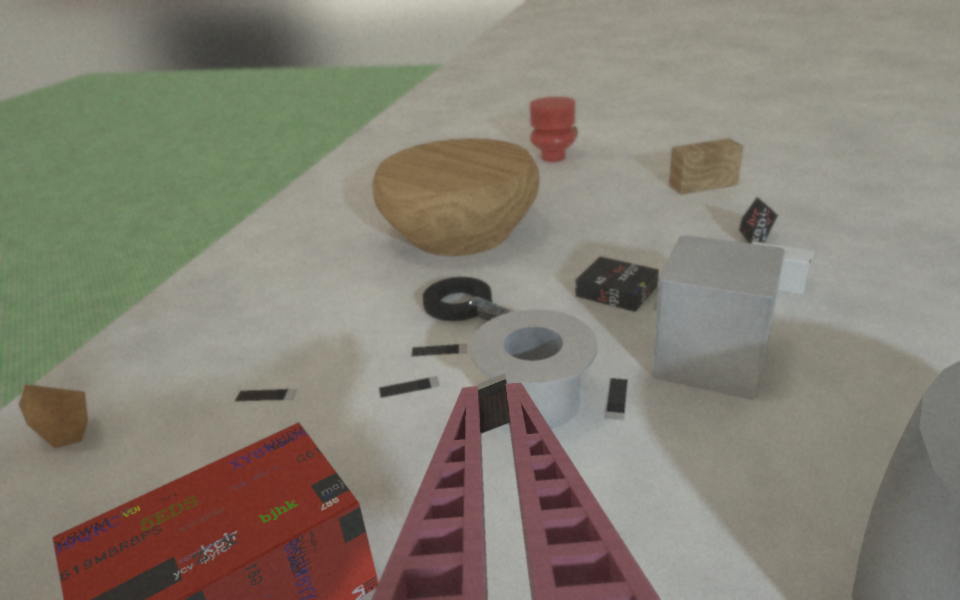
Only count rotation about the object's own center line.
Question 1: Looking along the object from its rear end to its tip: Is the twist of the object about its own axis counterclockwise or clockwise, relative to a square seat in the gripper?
Counterclockwise
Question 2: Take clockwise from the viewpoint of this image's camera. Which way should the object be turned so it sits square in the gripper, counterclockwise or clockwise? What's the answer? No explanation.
Clockwise
